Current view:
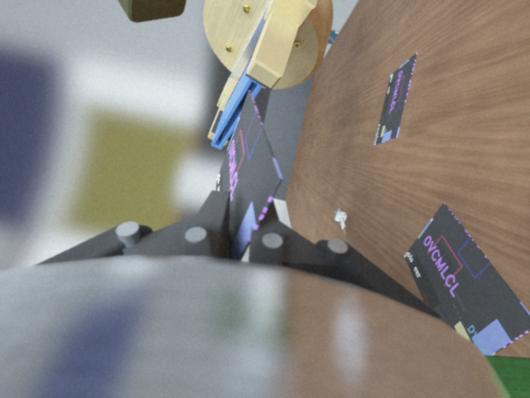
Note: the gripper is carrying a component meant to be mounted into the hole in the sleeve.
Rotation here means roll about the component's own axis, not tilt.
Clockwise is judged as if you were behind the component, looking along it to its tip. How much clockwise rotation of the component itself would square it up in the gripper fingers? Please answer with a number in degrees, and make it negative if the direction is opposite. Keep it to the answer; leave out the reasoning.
-17.4
